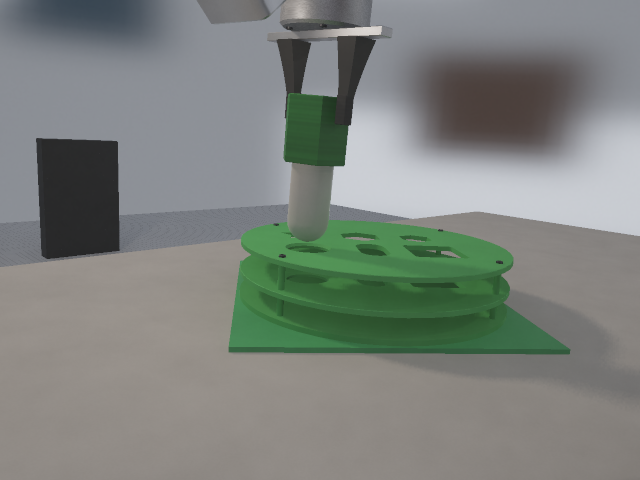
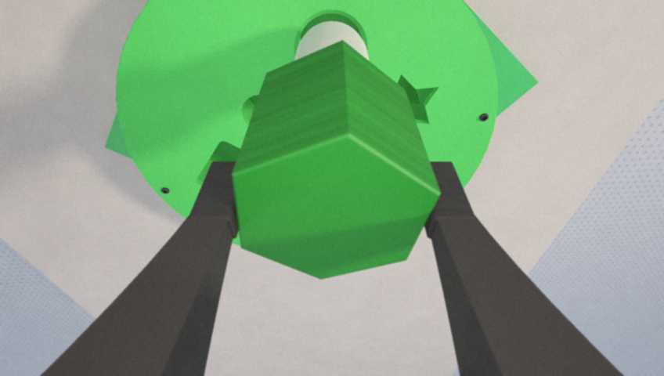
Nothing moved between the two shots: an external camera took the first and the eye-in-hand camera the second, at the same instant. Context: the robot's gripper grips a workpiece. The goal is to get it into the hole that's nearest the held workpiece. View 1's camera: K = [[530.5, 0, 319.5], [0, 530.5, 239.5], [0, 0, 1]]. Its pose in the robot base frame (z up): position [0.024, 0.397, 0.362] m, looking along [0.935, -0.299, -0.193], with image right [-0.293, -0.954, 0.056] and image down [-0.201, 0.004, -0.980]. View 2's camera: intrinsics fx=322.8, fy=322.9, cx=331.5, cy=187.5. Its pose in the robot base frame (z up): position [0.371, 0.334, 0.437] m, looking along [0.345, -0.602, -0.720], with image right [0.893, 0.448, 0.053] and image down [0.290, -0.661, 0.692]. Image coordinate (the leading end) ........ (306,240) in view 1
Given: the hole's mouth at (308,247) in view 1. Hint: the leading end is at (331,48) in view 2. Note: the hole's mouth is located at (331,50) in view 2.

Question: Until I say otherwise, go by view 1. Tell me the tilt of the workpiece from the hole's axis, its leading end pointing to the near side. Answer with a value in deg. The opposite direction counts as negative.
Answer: -2
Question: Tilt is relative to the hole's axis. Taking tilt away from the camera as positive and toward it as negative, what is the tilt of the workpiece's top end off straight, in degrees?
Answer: -2°
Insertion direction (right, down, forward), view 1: [-0.06, 0.98, 0.19]
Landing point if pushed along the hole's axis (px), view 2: (331,43)
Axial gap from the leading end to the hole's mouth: 5.6 mm
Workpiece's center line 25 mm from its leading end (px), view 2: (331,71)
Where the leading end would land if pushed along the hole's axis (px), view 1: (305,247)
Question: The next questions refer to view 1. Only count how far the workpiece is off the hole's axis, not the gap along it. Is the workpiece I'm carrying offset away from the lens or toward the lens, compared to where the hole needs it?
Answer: It's offset toward the lens.
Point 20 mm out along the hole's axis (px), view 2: (333,67)
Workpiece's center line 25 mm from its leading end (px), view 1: (309,208)
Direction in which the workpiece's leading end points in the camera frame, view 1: [-0.09, 0.97, 0.23]
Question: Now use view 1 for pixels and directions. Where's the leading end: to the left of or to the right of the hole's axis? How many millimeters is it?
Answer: 2.2 mm left
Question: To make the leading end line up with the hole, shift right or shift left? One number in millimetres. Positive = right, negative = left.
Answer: 2.2
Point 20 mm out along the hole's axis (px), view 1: (310,221)
